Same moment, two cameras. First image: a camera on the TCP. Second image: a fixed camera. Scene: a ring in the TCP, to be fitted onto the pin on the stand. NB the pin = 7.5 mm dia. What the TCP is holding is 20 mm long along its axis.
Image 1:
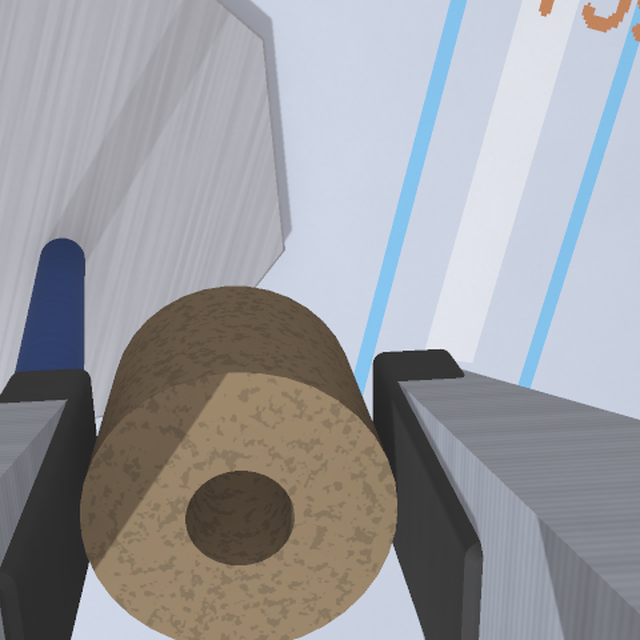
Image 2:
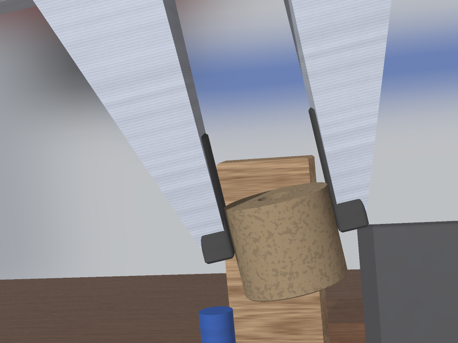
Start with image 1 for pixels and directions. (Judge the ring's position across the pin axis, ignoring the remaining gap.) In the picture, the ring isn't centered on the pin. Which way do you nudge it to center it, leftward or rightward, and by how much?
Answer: Leftward, 18.2 mm

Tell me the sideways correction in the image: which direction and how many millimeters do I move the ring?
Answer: Left, 18.2 mm

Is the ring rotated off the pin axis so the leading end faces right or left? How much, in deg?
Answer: right, 9 degrees

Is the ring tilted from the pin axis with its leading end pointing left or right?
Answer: right

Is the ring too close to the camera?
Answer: Yes.

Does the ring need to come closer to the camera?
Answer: No.
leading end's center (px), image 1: (234, 399)
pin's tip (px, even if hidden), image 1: (44, 422)
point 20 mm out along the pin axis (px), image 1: (31, 541)
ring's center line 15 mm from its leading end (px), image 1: (238, 481)
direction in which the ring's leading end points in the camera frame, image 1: [-0.05, -0.30, 0.95]
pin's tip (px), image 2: (215, 310)
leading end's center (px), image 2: (296, 284)
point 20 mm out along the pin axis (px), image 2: (207, 220)
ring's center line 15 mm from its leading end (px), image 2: (280, 219)
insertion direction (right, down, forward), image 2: [0.09, 0.99, 0.10]
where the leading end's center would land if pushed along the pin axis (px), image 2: (298, 301)
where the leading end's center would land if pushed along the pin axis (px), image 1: (227, 383)
